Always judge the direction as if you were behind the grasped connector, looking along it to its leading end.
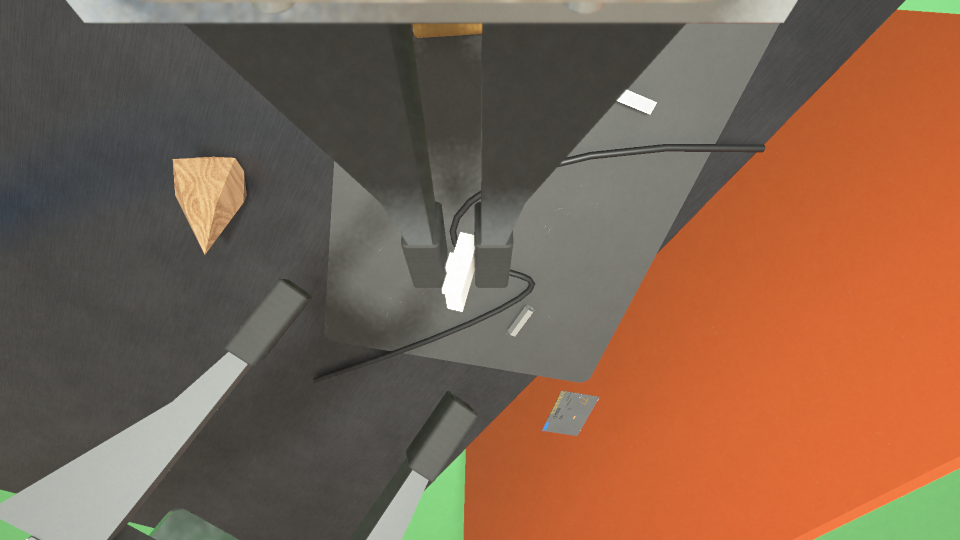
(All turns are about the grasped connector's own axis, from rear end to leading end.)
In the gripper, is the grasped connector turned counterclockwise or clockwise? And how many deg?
14° clockwise
